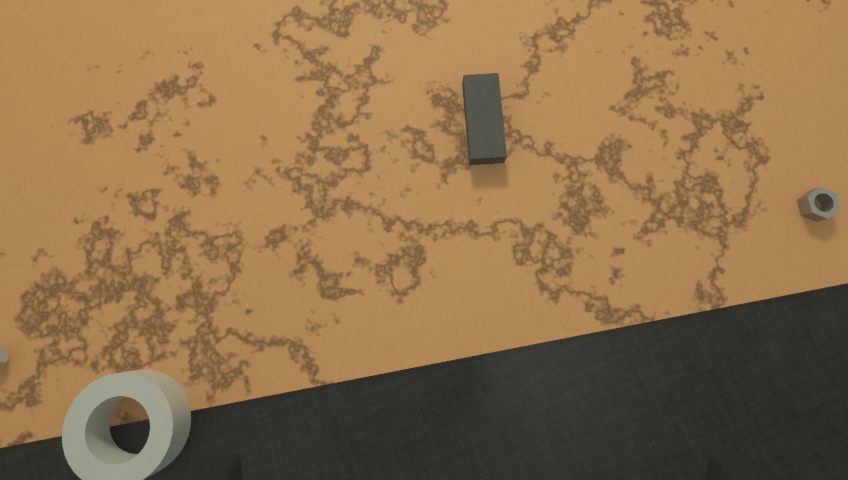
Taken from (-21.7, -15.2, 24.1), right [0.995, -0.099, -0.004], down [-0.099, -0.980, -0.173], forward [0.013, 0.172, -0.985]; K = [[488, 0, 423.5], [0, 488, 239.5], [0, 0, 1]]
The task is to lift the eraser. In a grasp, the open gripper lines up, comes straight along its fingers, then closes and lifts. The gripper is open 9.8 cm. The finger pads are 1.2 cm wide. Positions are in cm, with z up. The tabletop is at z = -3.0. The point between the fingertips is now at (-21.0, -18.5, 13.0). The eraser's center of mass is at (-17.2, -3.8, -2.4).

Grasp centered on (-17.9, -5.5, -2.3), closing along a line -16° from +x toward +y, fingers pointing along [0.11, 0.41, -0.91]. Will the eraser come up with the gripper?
Yes.
